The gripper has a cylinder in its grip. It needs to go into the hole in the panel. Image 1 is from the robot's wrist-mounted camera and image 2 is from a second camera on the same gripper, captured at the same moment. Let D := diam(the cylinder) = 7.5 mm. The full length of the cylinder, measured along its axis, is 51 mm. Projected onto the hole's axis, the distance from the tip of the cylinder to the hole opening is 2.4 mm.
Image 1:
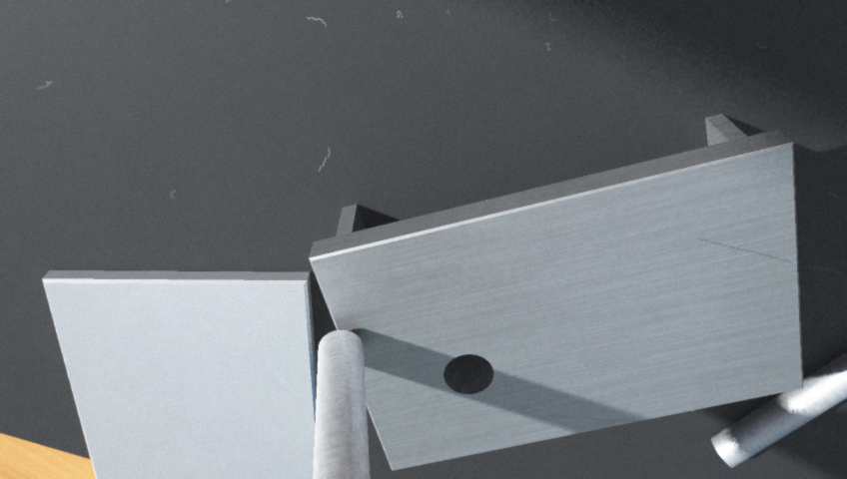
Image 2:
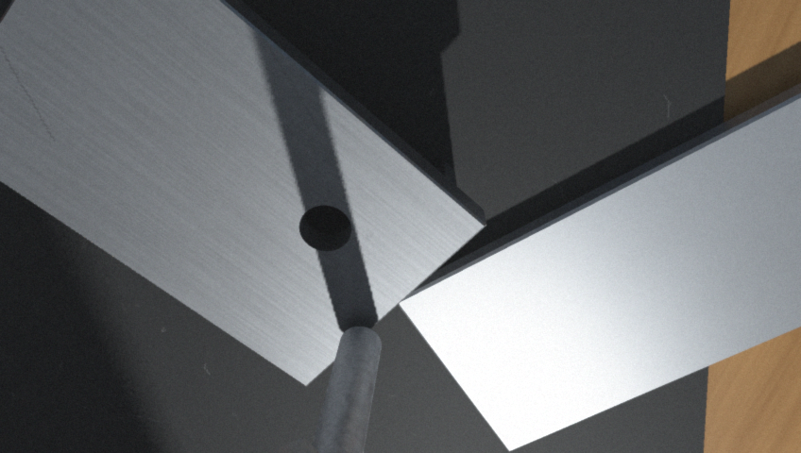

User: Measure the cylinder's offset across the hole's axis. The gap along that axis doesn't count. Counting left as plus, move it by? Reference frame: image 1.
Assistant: -22.1 mm

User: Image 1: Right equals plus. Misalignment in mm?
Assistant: -22.1 mm

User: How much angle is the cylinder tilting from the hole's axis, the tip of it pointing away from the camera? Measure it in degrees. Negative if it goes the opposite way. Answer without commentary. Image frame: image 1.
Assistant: 1

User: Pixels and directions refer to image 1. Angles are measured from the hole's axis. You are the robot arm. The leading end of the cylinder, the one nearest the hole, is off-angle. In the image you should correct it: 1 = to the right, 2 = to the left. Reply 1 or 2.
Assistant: 1

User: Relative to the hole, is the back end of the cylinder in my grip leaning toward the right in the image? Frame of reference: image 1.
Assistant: Yes

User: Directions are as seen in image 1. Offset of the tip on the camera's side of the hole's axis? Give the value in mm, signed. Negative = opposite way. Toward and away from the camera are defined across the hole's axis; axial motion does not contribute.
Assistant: 6.5

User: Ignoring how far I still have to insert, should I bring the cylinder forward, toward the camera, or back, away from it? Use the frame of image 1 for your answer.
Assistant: I should bring it back.
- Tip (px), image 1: x=341, y=348
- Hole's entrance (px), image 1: x=468, y=374
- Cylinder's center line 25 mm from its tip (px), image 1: x=341, y=454
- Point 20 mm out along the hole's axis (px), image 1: x=475, y=457
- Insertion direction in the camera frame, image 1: [0.00, -0.47, 0.88]
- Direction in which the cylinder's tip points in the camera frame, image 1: [-0.10, -0.45, 0.88]
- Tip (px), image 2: x=360, y=344
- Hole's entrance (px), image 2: x=325, y=228
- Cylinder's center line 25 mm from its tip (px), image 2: x=340, y=438
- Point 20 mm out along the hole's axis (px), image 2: x=311, y=296
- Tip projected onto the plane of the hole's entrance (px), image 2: x=361, y=335
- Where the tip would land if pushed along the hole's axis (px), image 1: x=342, y=340
